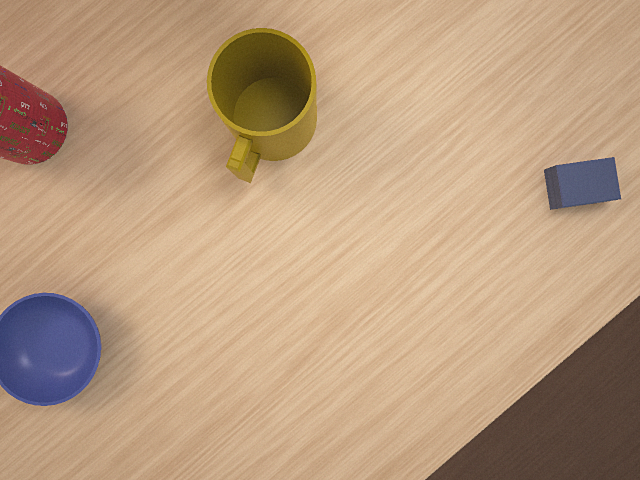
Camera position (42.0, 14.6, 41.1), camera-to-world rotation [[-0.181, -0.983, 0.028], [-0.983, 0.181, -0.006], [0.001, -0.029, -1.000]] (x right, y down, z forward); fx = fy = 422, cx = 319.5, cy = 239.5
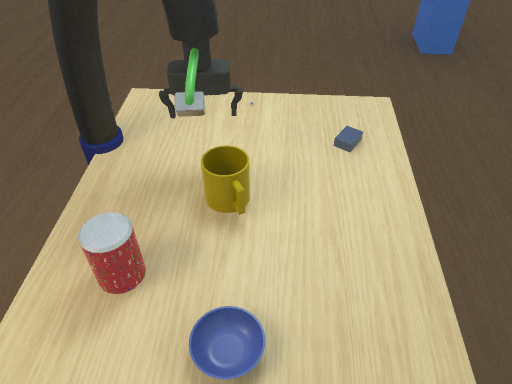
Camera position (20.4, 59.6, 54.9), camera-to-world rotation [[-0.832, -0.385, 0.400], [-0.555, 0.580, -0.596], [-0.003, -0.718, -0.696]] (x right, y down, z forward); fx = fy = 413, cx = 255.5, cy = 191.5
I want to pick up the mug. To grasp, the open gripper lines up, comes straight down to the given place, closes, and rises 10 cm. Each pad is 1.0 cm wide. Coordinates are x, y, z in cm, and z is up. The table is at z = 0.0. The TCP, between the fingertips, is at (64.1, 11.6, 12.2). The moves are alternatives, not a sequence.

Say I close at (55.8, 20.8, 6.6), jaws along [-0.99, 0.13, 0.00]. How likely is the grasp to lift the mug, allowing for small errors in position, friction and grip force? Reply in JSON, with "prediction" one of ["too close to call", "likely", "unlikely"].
{"prediction": "unlikely"}

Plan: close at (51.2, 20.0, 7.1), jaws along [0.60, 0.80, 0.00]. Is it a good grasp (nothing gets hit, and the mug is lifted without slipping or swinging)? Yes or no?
Yes

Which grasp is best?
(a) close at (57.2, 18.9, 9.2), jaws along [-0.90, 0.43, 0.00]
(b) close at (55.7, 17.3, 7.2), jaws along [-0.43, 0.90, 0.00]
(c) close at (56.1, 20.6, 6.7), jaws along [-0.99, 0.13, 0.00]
(b)

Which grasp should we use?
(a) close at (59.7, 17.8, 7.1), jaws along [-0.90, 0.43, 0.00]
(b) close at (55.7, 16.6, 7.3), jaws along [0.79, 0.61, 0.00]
(b)

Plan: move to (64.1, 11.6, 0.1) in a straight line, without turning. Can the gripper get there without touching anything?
No

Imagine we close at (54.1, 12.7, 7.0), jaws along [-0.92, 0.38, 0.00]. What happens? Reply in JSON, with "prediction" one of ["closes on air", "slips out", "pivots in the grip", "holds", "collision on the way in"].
{"prediction": "slips out"}
